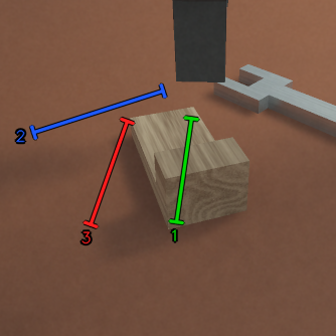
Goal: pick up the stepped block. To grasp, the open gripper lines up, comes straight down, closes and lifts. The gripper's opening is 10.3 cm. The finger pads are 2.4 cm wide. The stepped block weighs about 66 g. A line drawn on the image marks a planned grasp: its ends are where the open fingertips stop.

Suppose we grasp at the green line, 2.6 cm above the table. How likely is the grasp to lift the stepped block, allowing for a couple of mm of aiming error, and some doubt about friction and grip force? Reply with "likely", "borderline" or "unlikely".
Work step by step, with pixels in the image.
Open fingertips: [176, 222] and [191, 118]
Way in: clear.
The fingers overlap it by 1.2 cm from their tips.
Width at the pads: 3.4 cm
Once gripped, the pads press on it head-on.
Weight: about 66 g
Center of mass: [187, 162], 3.2 cm horizontally from the middle of where it's gripped
The pads can hold that.
Answer: likely
